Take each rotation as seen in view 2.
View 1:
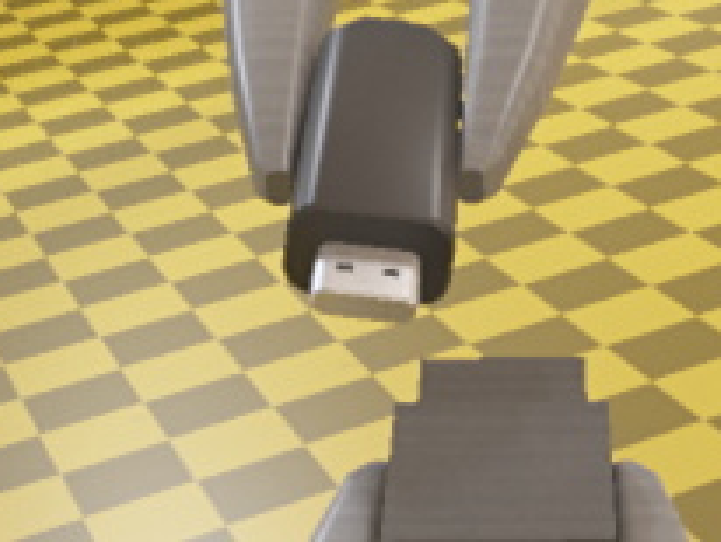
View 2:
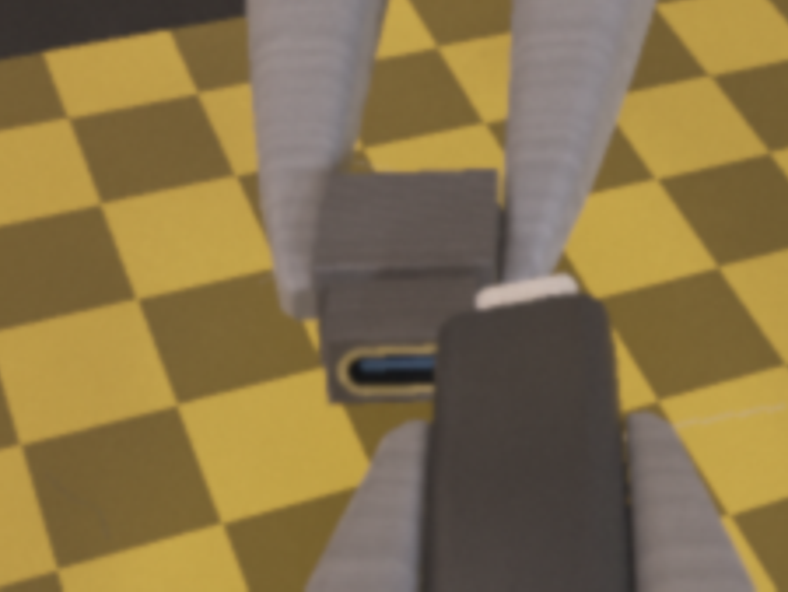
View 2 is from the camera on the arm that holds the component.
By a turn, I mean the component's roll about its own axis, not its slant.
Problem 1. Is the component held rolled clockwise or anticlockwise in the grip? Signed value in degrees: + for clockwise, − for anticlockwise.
-9.3
